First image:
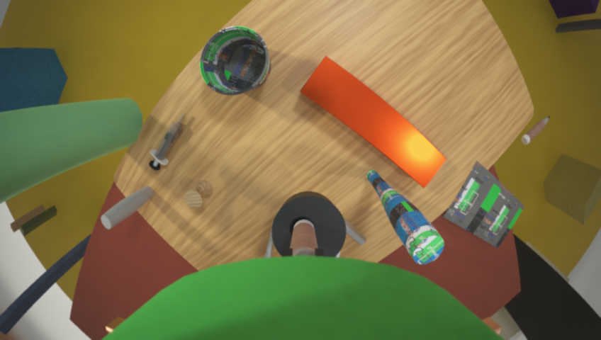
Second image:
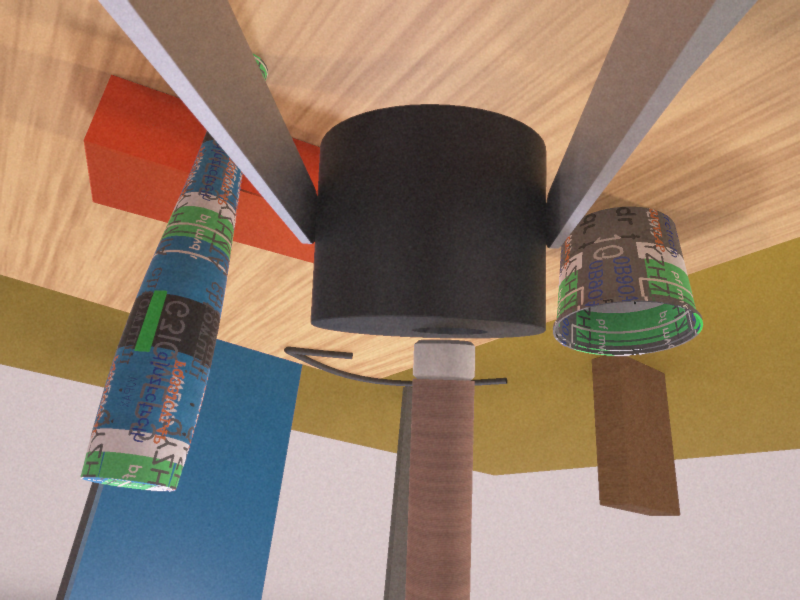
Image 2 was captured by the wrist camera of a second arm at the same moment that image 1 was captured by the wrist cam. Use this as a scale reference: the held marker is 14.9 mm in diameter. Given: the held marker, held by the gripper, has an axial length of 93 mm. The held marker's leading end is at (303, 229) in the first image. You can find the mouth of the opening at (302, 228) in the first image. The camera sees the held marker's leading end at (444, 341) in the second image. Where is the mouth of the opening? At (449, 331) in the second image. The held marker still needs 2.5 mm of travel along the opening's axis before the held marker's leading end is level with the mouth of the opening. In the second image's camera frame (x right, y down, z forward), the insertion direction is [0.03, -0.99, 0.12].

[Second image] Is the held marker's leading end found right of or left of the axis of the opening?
Left
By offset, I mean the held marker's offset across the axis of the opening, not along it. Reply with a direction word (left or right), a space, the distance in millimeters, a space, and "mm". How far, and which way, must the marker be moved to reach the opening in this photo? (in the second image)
right 1 mm
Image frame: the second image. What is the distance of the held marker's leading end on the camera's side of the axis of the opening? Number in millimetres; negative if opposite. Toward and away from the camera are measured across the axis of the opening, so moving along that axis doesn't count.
0
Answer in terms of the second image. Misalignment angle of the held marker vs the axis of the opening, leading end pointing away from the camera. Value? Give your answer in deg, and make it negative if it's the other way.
0
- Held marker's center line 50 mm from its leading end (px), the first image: (303, 253)
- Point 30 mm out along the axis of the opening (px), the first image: (301, 240)
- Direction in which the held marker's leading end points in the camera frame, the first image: [0.01, 0.01, 1.00]
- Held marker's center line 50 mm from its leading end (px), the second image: (438, 556)
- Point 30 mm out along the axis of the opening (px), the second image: (446, 457)
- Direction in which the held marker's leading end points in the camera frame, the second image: [0.04, -0.99, 0.13]
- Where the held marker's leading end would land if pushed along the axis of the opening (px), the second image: (444, 331)
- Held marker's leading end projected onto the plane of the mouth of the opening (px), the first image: (303, 228)
